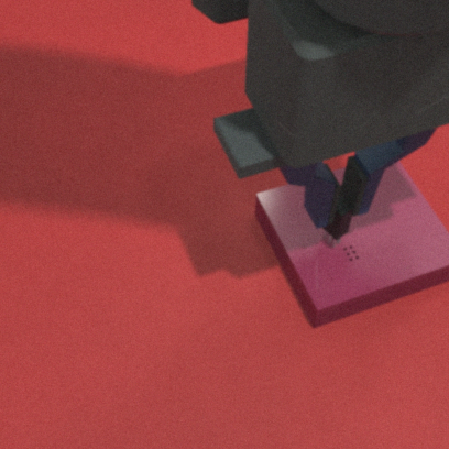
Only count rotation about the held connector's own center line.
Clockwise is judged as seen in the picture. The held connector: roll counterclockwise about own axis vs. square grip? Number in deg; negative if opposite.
19
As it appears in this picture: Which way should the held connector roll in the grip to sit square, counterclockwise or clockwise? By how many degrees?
Clockwise, 19 deg
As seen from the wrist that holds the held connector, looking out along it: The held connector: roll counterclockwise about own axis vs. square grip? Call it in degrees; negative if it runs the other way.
19
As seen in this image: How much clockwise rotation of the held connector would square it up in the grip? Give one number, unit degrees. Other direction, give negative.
19
